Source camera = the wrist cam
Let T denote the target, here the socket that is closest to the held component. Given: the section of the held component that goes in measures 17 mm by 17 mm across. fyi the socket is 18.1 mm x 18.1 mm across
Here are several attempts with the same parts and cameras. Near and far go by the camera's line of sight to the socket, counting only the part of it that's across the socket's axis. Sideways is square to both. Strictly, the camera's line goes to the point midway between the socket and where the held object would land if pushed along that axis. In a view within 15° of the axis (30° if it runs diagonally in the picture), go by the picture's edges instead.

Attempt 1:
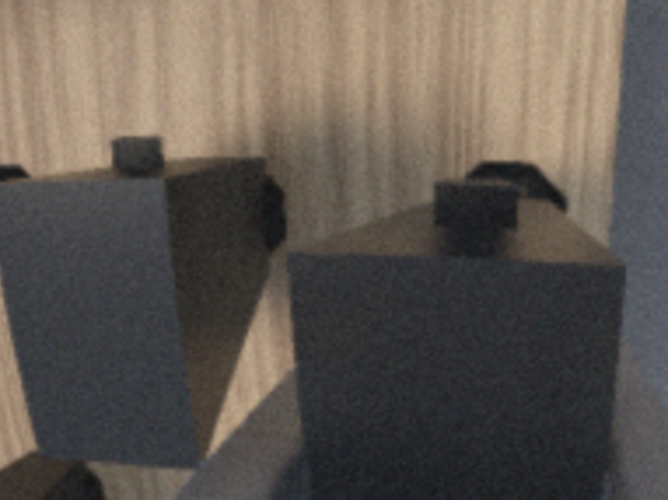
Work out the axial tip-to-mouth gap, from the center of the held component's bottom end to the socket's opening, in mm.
6.5 mm

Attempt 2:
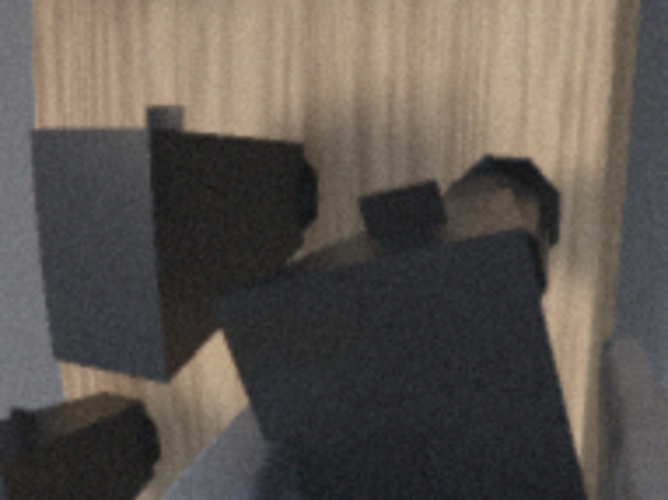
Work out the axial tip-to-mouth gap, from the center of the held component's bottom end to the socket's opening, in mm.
15.3 mm

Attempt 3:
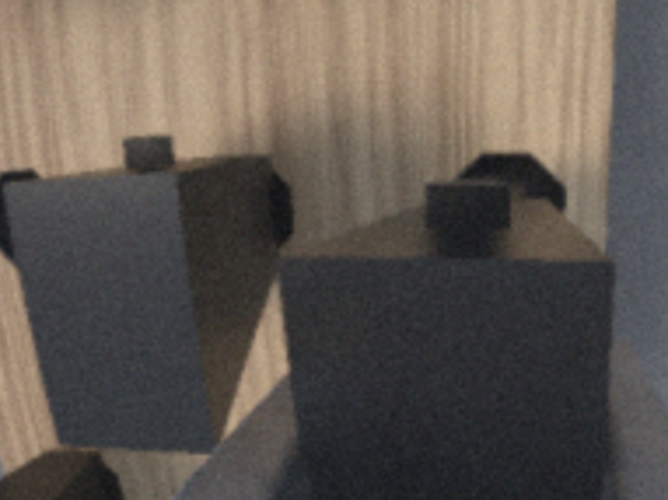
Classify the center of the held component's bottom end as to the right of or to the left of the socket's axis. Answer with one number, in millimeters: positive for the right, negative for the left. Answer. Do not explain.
+0.1
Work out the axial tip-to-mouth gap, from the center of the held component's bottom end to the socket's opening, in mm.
11.1 mm

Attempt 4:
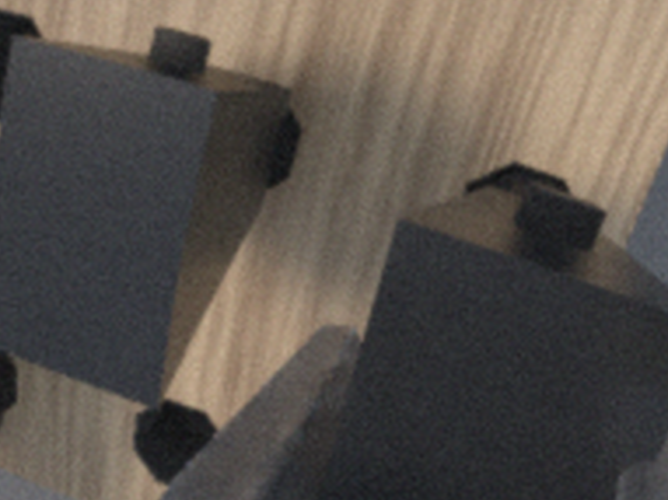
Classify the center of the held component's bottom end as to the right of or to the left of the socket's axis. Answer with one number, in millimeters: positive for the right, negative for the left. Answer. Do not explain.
+0.4
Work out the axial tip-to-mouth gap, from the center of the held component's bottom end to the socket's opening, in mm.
1.3 mm

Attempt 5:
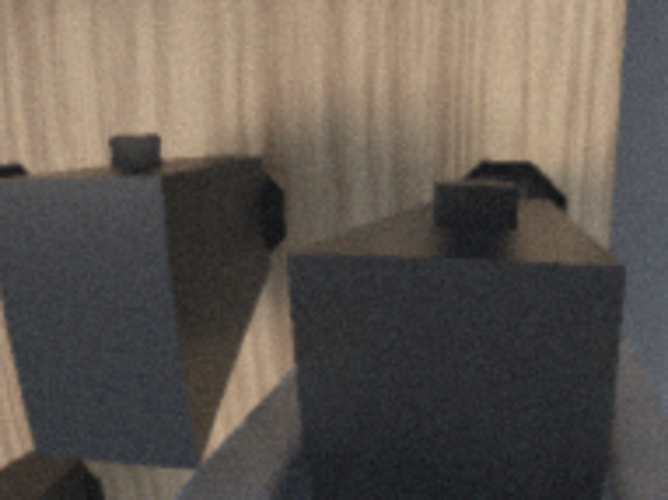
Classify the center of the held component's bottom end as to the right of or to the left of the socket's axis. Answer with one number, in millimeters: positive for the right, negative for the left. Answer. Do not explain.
0.0
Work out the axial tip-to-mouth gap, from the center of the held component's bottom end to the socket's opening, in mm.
6.0 mm

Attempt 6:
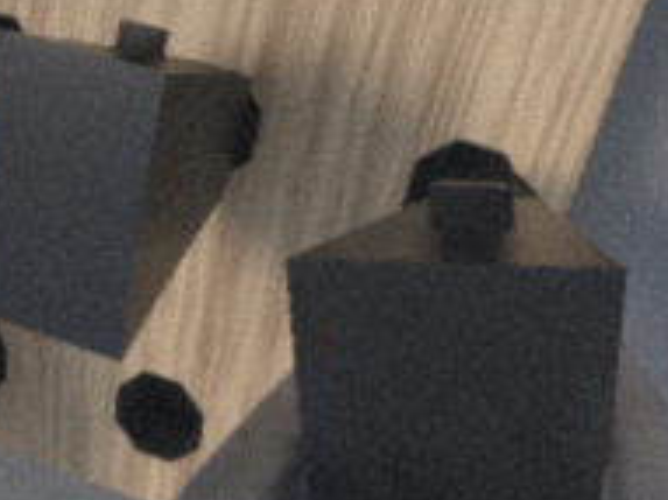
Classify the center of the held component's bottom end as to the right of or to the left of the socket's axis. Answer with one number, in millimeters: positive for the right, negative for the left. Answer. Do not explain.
+5.6
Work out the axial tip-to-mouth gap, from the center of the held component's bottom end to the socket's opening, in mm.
10.5 mm

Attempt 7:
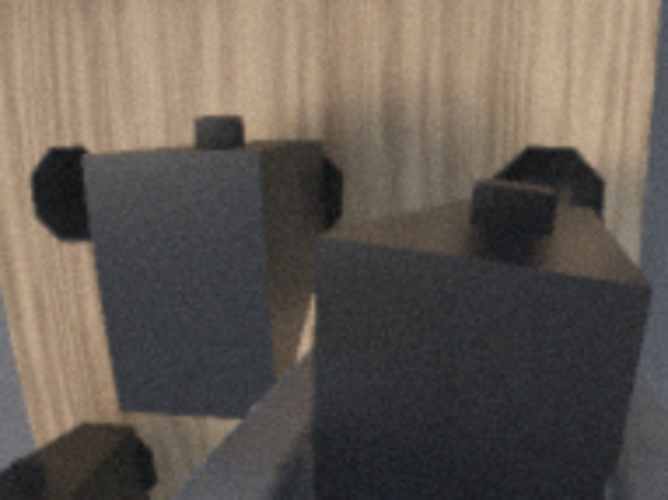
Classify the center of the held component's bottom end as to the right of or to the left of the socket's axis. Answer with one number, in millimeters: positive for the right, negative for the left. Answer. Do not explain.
-0.2
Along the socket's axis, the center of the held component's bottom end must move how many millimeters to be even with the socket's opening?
Unclear from nearly end-on: probably 13 to 29 mm. A side view would help.

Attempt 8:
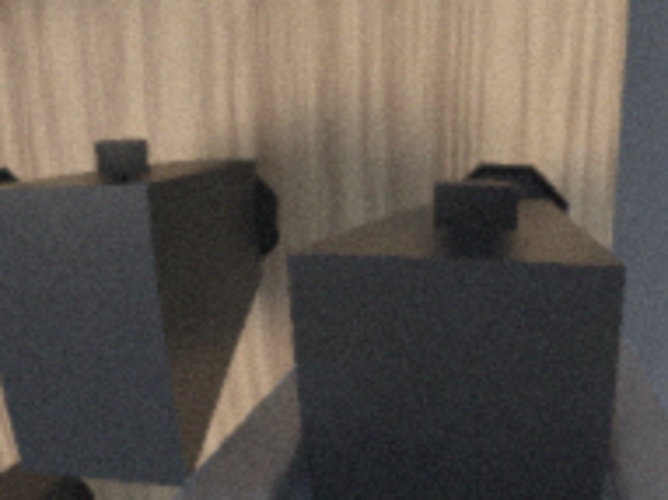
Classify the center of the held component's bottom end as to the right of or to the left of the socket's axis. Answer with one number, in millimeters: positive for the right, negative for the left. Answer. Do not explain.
0.0
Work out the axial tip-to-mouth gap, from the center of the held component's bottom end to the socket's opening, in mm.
2.2 mm
